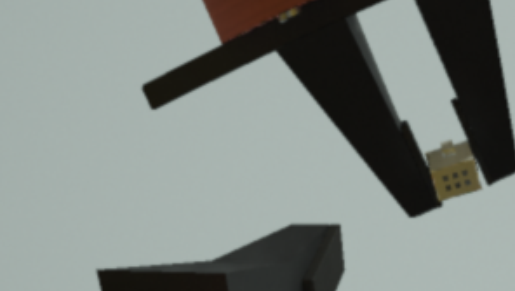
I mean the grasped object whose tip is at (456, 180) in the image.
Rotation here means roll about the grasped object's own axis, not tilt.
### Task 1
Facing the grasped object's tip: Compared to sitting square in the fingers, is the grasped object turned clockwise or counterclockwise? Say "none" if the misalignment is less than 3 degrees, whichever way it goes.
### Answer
Clockwise
